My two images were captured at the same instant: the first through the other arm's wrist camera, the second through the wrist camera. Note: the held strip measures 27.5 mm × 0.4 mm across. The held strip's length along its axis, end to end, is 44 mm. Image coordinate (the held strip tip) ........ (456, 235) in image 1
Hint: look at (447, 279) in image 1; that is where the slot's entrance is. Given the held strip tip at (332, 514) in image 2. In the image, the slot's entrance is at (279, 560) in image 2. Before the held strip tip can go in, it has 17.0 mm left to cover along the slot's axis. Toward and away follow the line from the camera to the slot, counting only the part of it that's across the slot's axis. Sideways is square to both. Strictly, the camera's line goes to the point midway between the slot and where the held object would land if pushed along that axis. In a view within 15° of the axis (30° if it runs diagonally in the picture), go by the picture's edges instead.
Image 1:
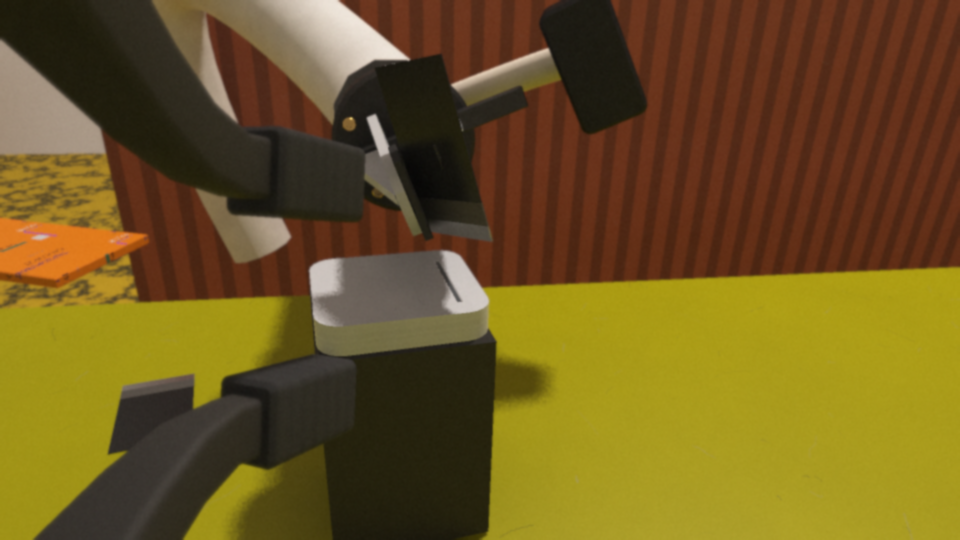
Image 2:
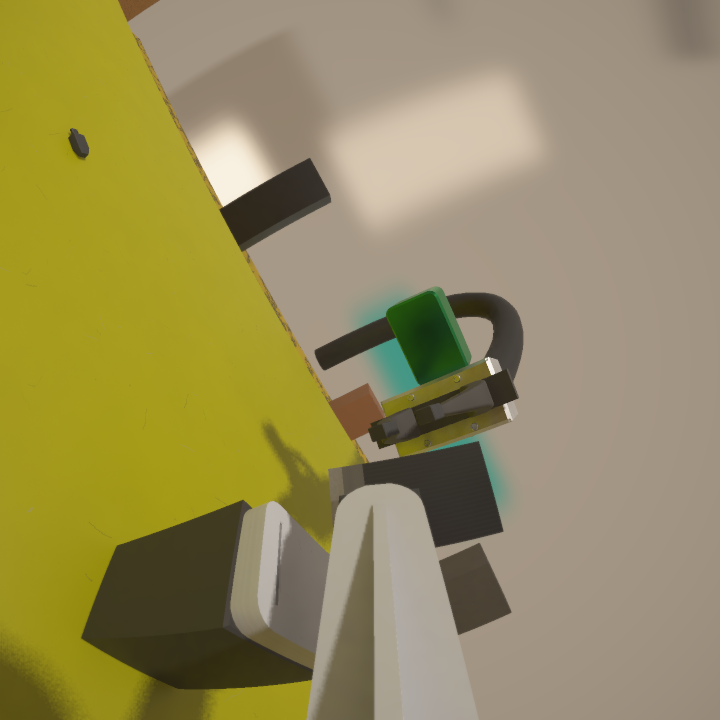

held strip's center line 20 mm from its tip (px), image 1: (435, 161)
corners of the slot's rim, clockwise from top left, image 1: (434, 260), (438, 260), (462, 301), (457, 301)
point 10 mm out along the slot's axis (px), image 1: (447, 246)
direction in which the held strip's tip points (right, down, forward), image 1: [0.26, 0.89, 0.38]
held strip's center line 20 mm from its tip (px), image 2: (404, 503)
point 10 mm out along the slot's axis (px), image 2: (310, 550)
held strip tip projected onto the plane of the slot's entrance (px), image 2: (280, 533)
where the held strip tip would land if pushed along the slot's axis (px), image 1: (456, 294)

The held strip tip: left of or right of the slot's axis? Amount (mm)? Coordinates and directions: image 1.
2.5 mm right

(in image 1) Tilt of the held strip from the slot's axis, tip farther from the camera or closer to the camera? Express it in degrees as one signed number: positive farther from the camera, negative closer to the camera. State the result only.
-1

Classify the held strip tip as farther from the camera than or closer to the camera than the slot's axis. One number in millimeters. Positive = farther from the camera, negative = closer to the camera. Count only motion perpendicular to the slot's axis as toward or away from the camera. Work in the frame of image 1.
-9.6

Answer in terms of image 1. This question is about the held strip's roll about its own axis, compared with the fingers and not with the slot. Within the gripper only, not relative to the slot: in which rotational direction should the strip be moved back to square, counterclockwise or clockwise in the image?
Clockwise

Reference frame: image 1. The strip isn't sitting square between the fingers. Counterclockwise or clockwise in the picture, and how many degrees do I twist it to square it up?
Clockwise, 30°

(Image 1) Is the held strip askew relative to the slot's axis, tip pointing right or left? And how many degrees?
16° right

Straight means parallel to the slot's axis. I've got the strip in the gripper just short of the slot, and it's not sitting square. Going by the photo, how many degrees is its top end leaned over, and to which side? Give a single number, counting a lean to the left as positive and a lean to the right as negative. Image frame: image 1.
16°

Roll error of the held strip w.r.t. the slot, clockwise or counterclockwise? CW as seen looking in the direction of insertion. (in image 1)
counterclockwise

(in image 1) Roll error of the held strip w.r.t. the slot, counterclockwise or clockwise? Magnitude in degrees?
26° counterclockwise
